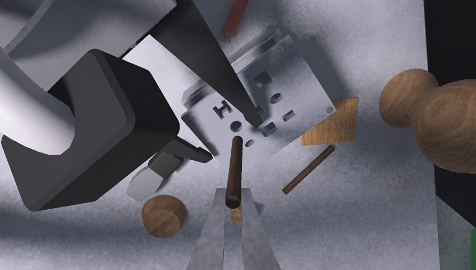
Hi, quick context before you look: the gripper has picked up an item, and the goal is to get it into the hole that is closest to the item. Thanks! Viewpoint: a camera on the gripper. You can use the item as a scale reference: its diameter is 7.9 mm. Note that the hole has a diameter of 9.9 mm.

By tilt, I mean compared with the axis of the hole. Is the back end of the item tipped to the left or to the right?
left

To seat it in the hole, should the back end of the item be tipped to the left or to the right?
right

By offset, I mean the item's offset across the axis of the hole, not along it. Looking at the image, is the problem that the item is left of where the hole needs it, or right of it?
It's left of it.

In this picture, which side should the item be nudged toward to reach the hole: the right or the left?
It should be nudged toward the right.

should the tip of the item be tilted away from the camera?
no

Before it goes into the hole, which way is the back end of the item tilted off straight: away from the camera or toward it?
The back end is tilted 2° toward the camera.
